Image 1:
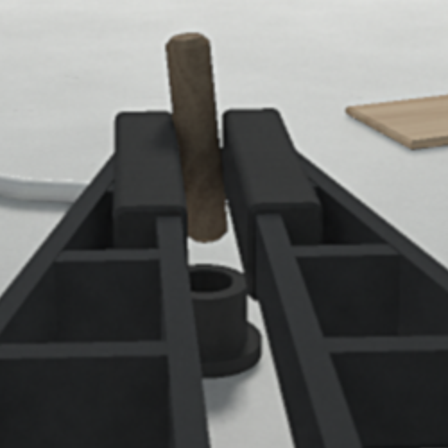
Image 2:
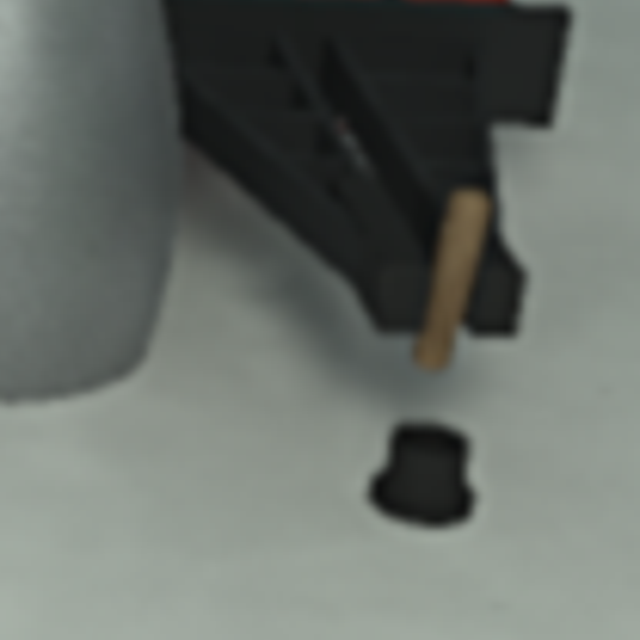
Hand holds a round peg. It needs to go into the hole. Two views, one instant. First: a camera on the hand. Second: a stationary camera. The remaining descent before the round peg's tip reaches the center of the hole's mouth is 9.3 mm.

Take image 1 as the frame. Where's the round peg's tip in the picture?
[207, 237]

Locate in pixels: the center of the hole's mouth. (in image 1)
[204, 280]

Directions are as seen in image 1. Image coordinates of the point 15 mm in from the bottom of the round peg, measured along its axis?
[196, 133]

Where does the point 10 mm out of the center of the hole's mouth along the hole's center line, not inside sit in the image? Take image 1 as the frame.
[203, 215]

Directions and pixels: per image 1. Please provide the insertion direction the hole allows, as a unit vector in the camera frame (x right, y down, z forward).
[0.03, 0.97, 0.23]

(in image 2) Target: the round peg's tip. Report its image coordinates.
[429, 365]

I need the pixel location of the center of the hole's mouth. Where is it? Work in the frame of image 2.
[431, 439]

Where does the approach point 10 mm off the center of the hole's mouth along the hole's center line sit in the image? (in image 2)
[440, 380]

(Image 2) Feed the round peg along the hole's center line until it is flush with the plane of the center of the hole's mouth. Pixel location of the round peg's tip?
[420, 419]

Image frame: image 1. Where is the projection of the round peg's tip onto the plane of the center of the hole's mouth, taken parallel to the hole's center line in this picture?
[207, 300]

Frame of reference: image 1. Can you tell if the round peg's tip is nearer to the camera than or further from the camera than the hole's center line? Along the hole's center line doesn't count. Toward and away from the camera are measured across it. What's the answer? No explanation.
Nearer

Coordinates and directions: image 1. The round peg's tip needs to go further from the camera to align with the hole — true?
Yes

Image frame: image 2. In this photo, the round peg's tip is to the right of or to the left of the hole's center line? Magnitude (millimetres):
2 mm left

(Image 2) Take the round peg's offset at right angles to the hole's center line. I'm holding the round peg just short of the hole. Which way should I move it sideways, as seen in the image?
Right.

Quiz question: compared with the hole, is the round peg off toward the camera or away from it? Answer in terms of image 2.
Away from it

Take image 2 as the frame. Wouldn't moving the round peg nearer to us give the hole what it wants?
Yes
